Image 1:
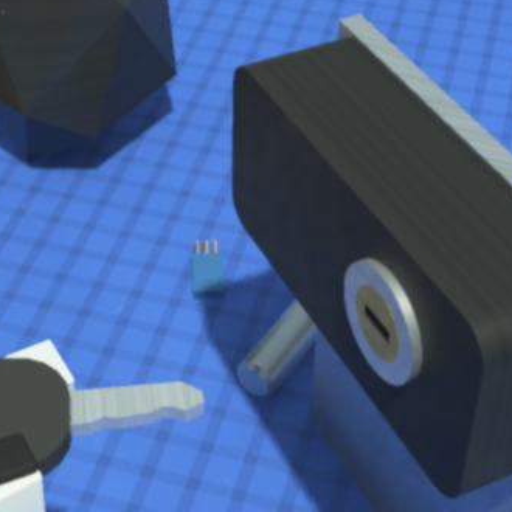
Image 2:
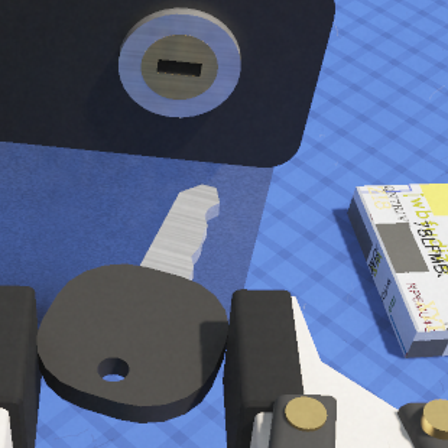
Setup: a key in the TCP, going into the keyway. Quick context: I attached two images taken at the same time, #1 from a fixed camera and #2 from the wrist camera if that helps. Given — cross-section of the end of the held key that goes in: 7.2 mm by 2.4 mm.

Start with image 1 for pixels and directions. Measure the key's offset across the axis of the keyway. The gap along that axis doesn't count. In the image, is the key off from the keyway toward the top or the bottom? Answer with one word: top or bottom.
bottom

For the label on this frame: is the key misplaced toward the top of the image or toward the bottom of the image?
Bottom

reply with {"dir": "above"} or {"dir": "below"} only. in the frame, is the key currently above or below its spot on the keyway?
{"dir": "below"}

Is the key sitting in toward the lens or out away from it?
in

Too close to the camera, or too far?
Too close.

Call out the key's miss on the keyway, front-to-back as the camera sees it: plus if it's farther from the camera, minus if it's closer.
-5 mm

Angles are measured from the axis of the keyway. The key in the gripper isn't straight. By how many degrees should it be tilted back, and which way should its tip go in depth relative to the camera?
11°, tip away from the camera

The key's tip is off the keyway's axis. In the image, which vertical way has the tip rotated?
Down

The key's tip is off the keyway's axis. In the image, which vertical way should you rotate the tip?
Up
